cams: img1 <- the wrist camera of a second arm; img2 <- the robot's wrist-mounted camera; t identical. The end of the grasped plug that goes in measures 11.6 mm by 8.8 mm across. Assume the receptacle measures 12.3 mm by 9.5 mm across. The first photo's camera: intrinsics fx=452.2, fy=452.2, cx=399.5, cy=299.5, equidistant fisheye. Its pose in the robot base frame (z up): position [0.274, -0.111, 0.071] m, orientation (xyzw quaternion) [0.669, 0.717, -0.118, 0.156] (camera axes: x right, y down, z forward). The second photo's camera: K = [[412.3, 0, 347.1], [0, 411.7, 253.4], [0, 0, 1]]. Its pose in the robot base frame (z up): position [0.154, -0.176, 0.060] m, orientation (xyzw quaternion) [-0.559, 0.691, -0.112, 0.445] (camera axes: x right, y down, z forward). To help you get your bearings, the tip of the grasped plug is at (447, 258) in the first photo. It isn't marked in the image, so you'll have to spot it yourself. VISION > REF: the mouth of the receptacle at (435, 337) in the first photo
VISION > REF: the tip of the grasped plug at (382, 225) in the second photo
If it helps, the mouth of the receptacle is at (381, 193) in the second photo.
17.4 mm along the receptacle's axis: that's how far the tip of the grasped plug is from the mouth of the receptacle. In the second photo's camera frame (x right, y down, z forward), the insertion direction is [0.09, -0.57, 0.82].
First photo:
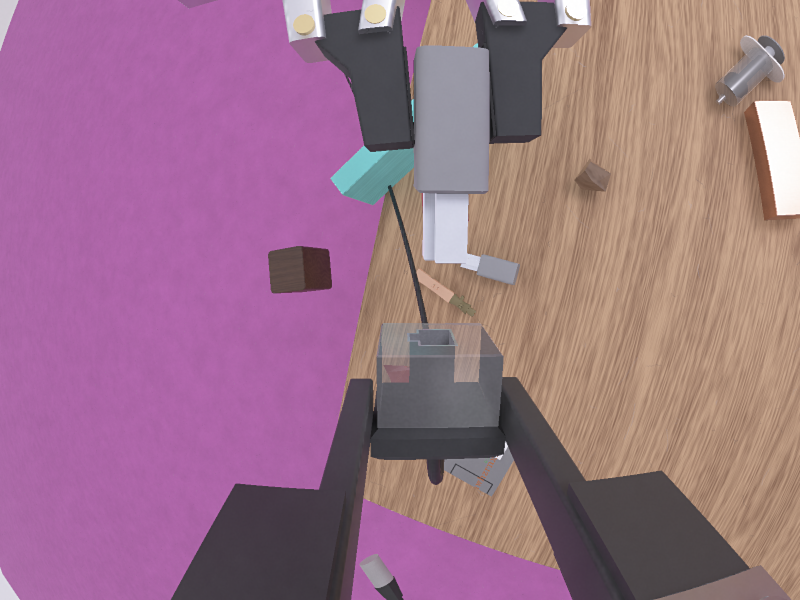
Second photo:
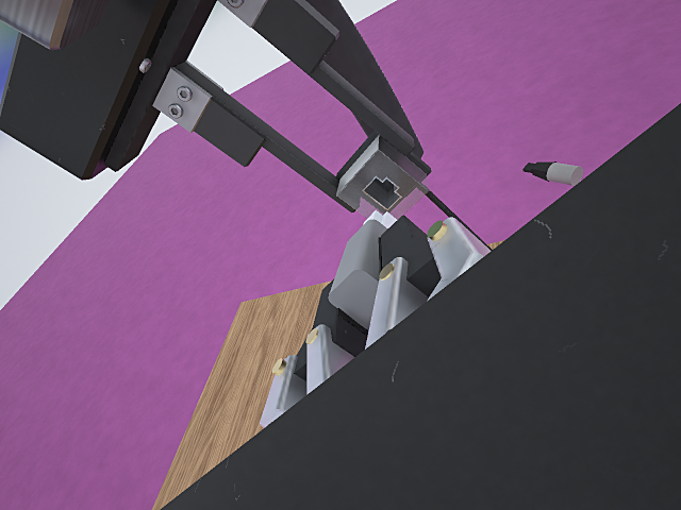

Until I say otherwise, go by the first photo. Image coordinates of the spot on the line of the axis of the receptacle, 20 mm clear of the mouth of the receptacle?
(437, 247)

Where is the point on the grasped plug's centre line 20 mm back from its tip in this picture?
(449, 168)

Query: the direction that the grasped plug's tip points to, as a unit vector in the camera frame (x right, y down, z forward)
[0.00, 0.95, 0.30]

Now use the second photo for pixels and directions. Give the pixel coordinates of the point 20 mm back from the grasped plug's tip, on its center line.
(376, 254)

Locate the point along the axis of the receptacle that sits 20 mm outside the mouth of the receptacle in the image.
(380, 219)

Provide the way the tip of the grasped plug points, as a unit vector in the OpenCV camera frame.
[0.17, -0.51, 0.84]

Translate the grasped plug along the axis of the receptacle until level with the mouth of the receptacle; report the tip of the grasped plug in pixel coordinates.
(383, 202)

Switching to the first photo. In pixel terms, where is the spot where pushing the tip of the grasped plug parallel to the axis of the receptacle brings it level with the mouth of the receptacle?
(446, 333)

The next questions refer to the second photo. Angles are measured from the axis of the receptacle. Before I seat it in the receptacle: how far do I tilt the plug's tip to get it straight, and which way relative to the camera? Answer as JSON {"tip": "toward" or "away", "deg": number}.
{"tip": "toward", "deg": 3.9}

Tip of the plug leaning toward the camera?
No

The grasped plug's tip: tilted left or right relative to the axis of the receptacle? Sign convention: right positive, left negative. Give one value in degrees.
4.5

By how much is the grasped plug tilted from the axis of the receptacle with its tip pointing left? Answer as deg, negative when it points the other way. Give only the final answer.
-4.5

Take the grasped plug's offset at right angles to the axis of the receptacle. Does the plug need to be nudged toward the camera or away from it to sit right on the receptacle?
Toward it

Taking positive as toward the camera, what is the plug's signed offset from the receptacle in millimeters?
-4.0 mm

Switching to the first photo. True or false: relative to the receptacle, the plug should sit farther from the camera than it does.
False
